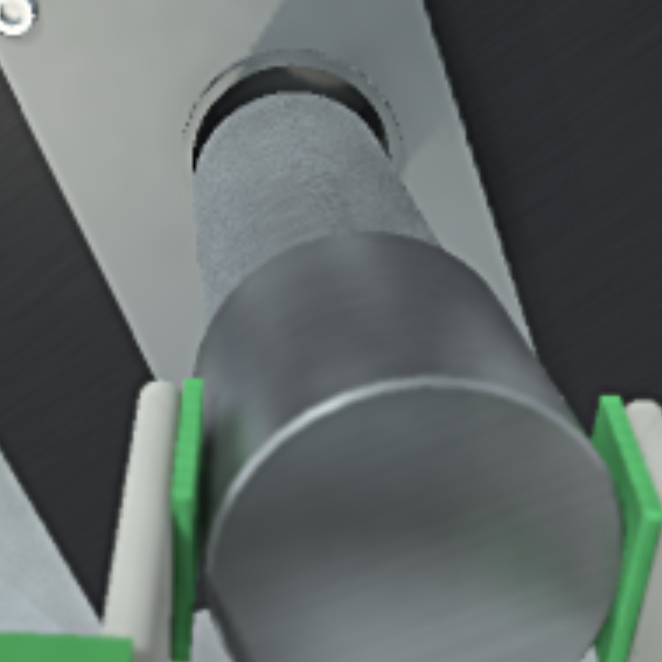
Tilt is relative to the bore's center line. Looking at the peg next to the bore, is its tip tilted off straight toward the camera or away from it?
Its tip is tilted off away from the camera.
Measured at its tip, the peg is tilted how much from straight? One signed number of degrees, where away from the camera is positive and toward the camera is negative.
+6.9°
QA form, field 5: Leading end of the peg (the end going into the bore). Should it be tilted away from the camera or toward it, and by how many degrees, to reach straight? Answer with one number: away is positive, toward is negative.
-6.9°
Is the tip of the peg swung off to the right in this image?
No.
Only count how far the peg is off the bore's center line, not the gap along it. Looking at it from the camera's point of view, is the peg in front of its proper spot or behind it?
behind
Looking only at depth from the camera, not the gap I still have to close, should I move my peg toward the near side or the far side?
Toward the near side.
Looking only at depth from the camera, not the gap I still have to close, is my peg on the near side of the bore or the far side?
It's on the far side.
